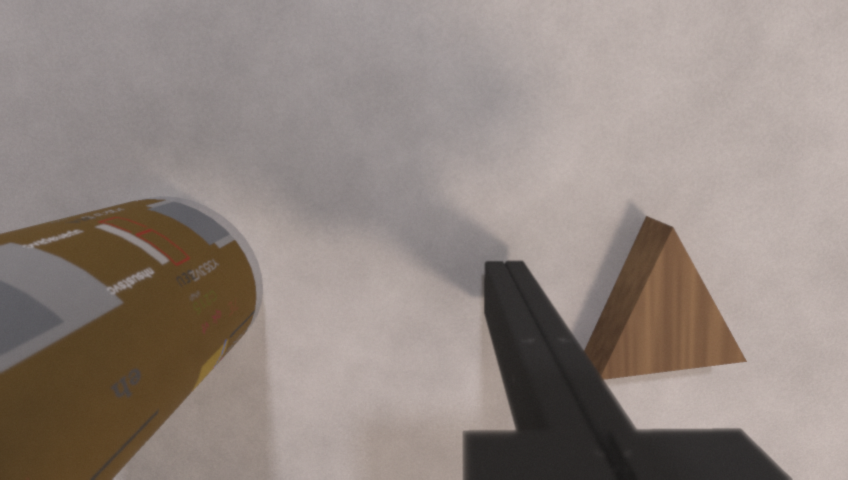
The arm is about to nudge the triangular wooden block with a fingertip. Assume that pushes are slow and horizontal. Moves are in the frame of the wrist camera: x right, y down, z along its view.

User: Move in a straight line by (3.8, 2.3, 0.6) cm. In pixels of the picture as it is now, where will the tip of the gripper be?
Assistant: (624, 358)

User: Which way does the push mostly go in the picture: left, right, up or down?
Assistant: right

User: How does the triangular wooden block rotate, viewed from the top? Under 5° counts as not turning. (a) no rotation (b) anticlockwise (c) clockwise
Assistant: b
